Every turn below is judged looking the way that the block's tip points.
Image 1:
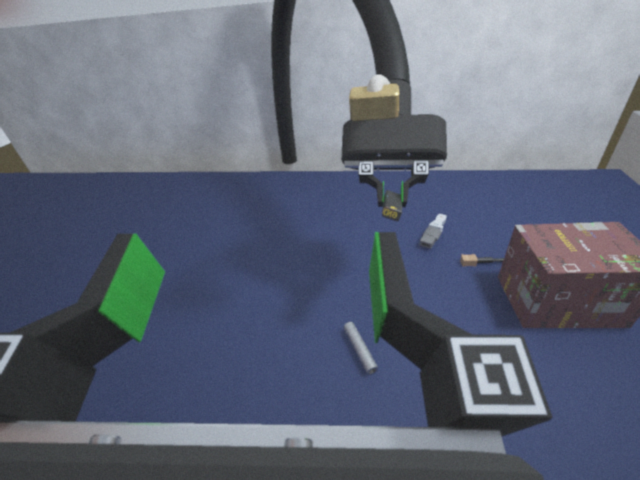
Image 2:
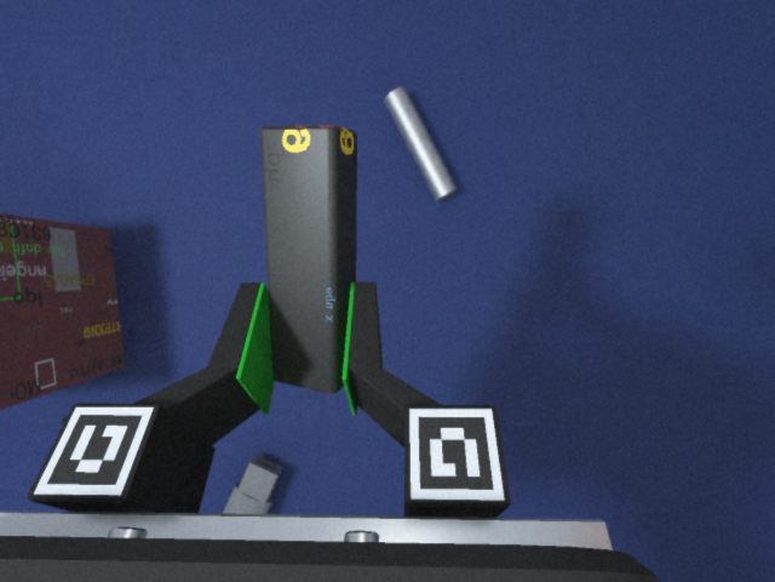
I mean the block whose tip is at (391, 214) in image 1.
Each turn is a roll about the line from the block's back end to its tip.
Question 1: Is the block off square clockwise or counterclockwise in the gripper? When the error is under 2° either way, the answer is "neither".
Counterclockwise

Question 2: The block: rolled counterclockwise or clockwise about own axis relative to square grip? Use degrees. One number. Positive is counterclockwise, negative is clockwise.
18

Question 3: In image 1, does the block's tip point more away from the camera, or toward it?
Toward
